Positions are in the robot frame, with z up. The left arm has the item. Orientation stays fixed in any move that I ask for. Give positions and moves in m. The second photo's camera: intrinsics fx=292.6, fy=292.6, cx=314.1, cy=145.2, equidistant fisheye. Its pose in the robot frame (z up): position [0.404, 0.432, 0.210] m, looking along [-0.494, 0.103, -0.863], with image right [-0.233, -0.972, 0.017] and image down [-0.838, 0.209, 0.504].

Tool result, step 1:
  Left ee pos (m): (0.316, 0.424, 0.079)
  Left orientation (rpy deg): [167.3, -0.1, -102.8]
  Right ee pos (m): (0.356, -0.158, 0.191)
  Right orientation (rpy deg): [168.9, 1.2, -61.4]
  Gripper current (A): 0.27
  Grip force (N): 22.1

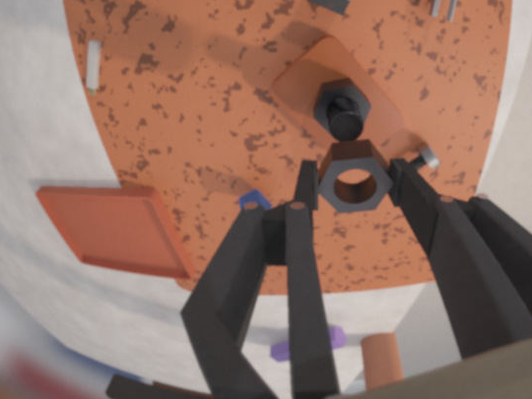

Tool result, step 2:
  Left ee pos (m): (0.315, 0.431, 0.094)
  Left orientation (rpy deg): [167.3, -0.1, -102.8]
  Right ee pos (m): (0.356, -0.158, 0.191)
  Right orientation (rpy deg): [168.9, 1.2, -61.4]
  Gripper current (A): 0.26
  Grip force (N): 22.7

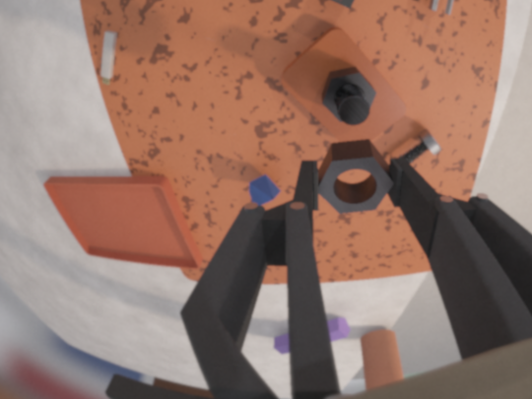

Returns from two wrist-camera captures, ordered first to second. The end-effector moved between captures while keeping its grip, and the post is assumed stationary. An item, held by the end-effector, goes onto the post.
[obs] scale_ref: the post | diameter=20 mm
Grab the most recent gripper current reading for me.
0.26 A

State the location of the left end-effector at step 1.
(0.316, 0.424, 0.079)

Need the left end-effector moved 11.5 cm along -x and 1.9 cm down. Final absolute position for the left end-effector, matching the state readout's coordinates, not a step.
(0.200, 0.431, 0.075)
